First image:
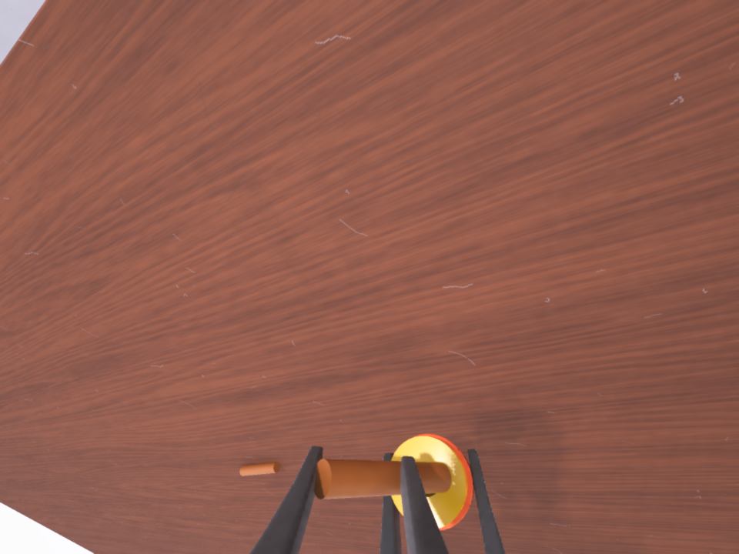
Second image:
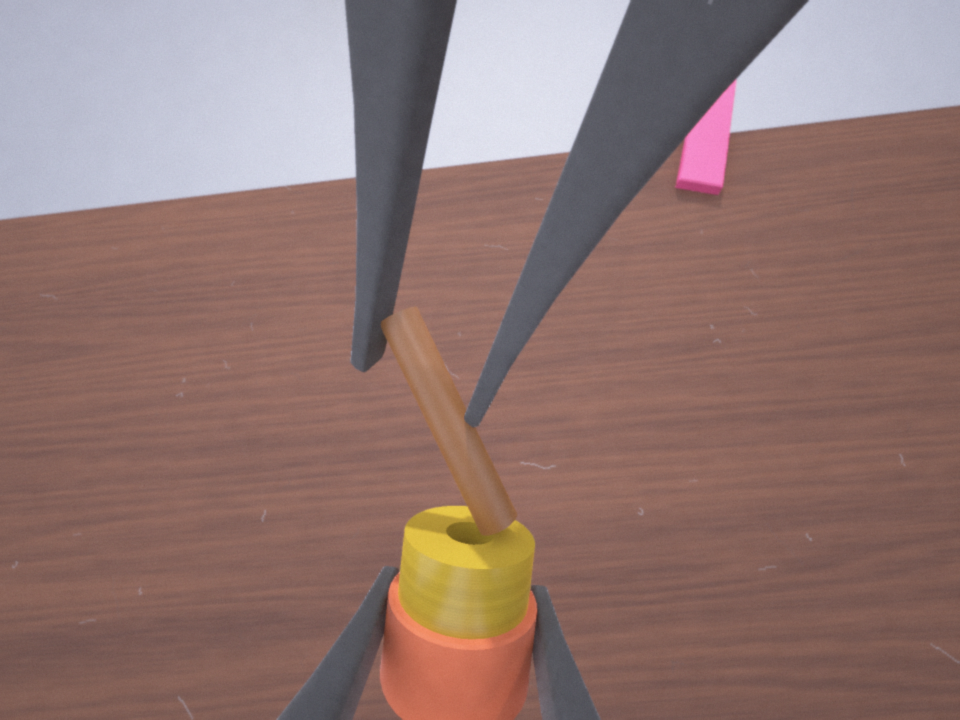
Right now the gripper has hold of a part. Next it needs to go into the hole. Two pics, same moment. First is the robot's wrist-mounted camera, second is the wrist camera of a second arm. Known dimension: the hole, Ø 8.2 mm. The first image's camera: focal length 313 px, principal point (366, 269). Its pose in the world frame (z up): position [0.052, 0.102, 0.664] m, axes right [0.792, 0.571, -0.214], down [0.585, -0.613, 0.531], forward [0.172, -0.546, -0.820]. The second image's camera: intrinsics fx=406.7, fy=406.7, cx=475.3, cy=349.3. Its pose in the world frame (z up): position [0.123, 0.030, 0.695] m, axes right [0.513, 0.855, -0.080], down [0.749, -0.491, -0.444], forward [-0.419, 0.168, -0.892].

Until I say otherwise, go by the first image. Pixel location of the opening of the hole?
(425, 479)

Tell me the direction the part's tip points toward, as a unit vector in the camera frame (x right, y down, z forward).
[0.77, 0.35, 0.54]

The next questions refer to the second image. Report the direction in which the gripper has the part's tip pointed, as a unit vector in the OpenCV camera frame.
[0.44, 0.90, -0.02]

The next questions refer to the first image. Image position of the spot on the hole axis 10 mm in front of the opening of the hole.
(419, 480)

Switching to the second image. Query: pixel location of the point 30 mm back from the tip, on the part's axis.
(422, 365)

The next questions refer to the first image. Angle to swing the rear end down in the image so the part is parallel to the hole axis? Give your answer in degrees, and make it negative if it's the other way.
0

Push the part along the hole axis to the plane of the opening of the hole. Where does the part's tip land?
(441, 477)

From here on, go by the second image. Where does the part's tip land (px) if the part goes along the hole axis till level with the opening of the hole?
(497, 534)

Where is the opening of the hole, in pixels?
(470, 532)

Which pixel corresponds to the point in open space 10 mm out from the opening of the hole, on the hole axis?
(476, 474)

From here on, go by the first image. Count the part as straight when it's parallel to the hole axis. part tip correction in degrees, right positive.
-32

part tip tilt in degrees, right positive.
32

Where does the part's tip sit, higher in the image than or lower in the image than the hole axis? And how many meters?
higher, 0.0006 m

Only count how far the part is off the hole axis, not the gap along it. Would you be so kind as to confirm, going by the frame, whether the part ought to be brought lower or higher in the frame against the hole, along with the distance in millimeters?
Lower, 0.6 mm

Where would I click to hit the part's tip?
(441, 477)

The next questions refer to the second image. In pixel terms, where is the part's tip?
(498, 522)

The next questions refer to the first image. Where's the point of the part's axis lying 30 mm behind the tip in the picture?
(357, 478)

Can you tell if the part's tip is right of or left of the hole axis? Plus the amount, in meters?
right, 0.0047 m
